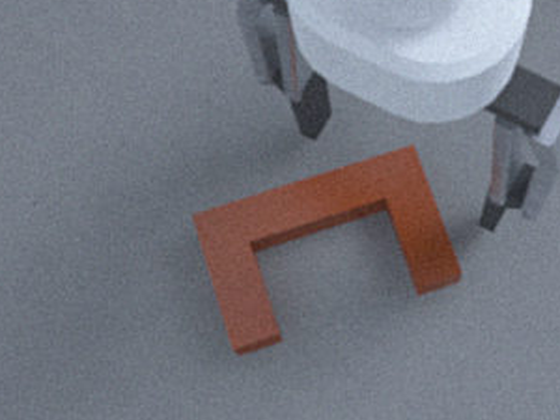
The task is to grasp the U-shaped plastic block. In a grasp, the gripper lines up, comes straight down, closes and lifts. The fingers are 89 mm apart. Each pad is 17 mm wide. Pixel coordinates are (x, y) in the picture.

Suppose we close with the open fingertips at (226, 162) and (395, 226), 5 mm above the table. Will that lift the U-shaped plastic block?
No.
